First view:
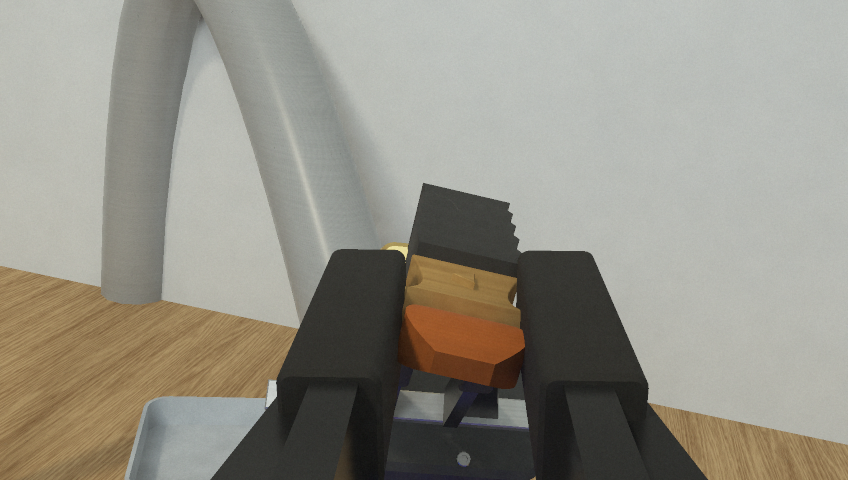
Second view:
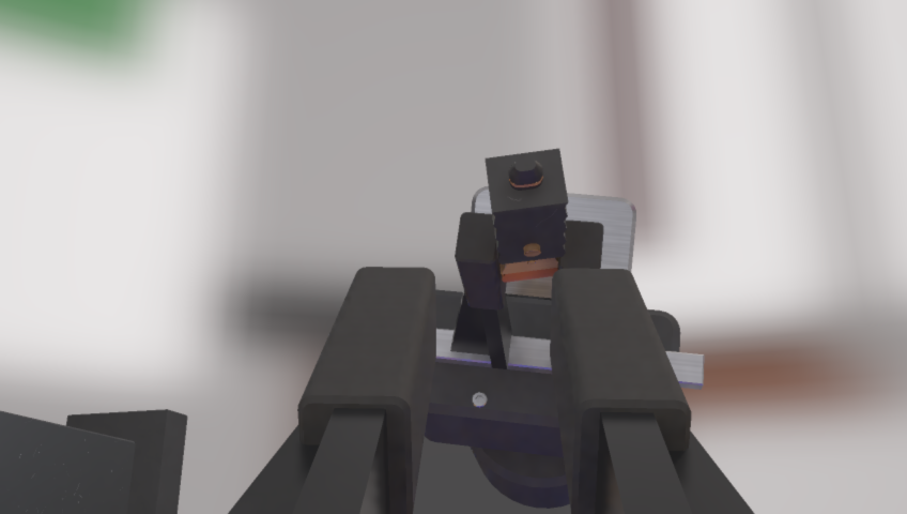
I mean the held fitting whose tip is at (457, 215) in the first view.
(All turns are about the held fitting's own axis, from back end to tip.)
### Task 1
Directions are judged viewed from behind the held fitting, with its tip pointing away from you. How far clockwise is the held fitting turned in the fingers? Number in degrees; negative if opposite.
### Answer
13
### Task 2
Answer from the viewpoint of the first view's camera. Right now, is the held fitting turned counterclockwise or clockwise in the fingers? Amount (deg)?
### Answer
clockwise, 13 degrees
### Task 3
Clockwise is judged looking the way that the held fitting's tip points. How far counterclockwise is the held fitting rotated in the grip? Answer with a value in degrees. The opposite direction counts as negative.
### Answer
-13
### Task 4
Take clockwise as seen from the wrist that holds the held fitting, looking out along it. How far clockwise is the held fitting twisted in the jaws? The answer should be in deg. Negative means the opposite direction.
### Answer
13
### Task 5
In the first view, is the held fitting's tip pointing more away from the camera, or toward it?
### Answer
away
